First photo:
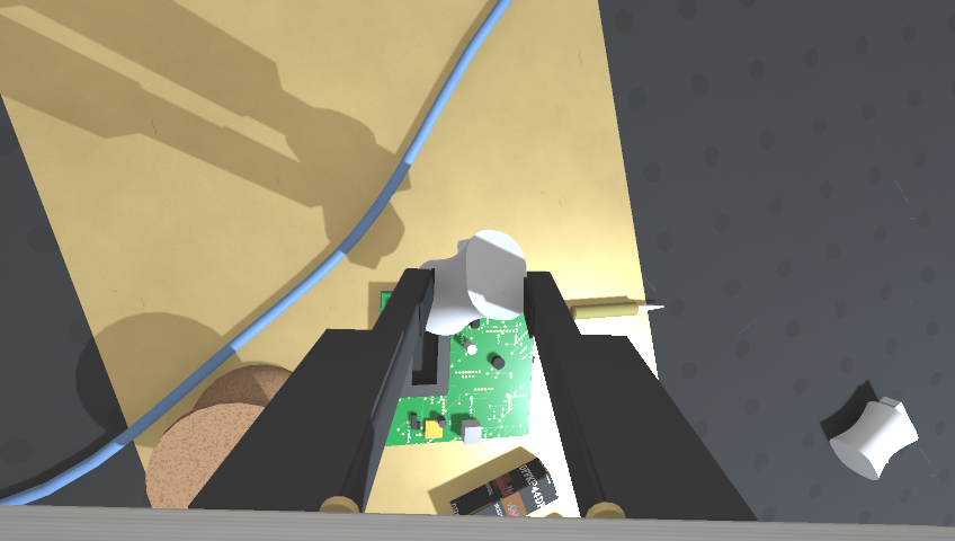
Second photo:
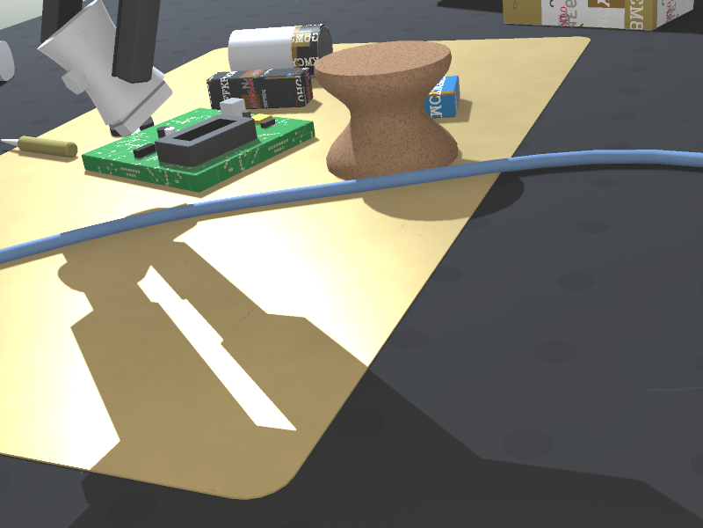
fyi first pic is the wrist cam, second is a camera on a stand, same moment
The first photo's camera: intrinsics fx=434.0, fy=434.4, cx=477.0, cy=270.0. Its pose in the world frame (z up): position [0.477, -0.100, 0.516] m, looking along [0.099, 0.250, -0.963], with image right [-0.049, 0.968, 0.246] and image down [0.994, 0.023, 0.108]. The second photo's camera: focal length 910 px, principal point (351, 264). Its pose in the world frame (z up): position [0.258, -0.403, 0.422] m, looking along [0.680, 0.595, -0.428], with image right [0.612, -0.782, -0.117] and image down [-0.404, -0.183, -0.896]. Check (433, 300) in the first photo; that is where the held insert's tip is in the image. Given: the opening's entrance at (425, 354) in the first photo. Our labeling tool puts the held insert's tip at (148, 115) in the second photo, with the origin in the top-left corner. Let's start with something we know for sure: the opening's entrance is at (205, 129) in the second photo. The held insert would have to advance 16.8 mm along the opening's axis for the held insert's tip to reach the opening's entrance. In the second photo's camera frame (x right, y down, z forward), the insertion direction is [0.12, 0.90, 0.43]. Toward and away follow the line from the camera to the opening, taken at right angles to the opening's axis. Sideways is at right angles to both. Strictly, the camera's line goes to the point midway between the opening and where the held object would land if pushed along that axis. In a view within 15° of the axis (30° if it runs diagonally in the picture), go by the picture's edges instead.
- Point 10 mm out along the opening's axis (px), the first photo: (428, 360)
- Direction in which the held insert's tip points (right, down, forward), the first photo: [-0.55, 0.25, 0.80]
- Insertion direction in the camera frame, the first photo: [-0.25, -0.11, 0.96]
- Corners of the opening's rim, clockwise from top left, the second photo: (171, 138), (219, 118), (237, 120), (190, 141)
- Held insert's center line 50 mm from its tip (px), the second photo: (71, 26)
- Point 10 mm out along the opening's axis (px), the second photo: (201, 109)
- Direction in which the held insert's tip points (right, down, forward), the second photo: [0.58, 0.70, 0.42]
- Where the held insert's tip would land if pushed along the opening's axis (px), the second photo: (156, 149)
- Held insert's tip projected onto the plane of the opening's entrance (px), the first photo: (428, 294)
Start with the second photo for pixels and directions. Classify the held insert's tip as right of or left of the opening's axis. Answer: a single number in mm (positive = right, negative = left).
-24.5
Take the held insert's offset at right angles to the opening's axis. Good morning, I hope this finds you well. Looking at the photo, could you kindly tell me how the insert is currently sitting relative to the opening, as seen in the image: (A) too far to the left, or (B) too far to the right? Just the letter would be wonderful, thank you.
A
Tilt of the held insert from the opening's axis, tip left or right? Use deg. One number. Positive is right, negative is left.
29
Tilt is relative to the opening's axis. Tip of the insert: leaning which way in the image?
Right
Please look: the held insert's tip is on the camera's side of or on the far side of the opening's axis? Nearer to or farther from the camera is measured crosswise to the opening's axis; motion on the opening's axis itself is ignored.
Camera's side
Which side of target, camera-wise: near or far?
Near.
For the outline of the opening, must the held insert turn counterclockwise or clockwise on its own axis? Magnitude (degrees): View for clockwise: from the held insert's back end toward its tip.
Counterclockwise, 5°
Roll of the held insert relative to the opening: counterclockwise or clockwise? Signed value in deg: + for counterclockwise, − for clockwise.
-5
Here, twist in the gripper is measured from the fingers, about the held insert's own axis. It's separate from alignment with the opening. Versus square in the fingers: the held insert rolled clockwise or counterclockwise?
Counterclockwise
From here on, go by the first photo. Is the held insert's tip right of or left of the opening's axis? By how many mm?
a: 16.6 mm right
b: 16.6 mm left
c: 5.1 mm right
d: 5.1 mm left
a
